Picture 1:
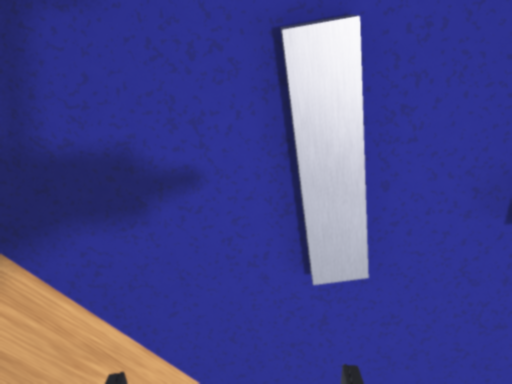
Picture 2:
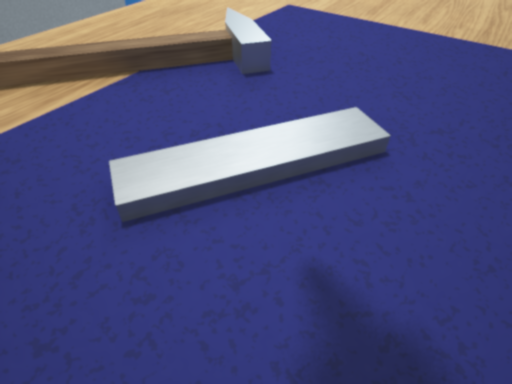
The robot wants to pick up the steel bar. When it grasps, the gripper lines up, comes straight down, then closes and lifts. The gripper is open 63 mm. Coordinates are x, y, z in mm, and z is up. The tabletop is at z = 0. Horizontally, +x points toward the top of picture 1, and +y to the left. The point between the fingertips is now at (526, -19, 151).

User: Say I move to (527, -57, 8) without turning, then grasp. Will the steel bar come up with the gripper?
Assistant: No.

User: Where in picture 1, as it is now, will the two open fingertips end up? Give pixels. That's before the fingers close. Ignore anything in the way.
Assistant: (253, 170) and (356, 166)

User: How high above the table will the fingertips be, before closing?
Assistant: 8 mm

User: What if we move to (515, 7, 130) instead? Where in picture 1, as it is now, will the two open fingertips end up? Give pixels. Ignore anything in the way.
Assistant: (76, 349) and (253, 343)
